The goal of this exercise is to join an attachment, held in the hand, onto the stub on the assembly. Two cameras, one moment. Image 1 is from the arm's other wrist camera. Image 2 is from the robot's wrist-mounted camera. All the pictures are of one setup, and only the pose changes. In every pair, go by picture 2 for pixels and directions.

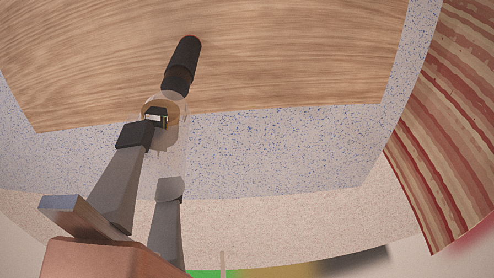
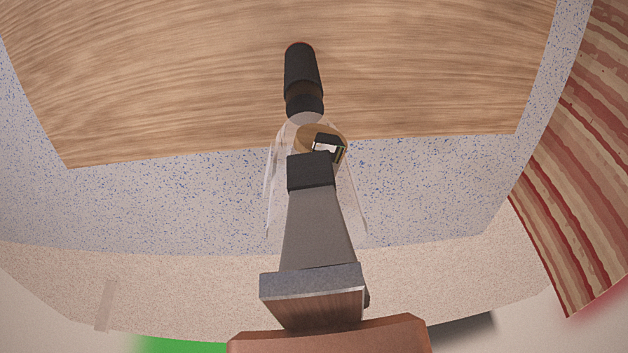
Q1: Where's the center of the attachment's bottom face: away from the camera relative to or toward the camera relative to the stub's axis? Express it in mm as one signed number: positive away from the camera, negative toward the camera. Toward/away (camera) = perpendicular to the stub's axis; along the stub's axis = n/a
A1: 0.0
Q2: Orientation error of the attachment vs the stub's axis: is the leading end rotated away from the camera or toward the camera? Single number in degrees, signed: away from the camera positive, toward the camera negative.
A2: 0
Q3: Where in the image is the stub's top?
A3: [305, 110]

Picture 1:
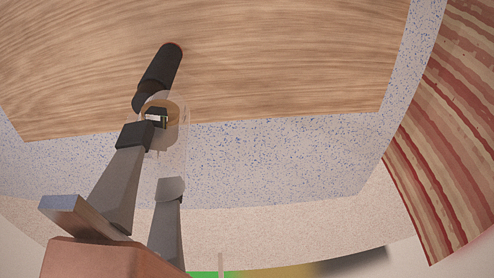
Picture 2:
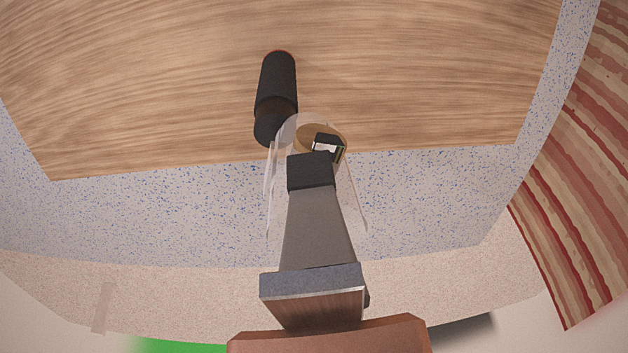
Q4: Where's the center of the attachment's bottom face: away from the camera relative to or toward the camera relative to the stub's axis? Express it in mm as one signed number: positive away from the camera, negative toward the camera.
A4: +1.5
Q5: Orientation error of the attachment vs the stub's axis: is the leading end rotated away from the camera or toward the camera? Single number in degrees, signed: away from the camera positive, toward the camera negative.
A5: 0
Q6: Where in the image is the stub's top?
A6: [275, 132]
